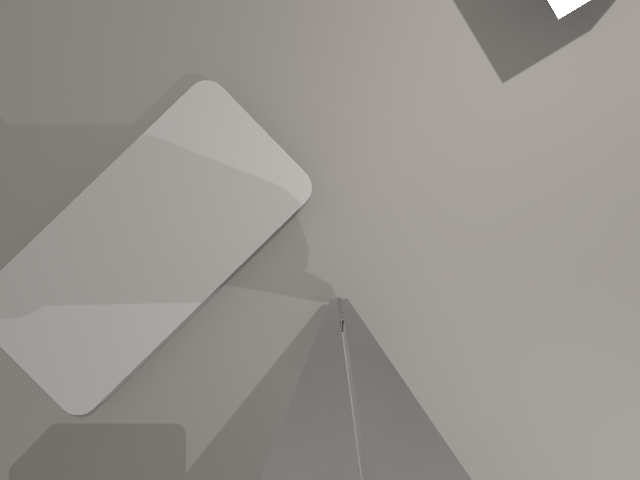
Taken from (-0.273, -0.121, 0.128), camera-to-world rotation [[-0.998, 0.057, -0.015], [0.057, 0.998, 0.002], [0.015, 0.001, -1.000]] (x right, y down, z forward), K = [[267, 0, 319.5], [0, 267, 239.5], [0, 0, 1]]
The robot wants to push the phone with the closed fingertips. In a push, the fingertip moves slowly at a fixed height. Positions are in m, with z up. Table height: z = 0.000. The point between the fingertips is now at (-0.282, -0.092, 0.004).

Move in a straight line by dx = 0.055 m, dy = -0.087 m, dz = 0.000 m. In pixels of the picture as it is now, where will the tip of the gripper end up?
(209, 121)

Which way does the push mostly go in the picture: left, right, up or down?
up

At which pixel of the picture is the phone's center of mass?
(149, 246)

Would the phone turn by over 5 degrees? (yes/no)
yes

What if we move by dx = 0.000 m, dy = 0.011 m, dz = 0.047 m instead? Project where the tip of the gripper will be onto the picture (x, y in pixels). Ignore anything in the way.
(354, 379)

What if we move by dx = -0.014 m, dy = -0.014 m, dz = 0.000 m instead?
(366, 270)

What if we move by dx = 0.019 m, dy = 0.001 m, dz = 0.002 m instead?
(297, 308)
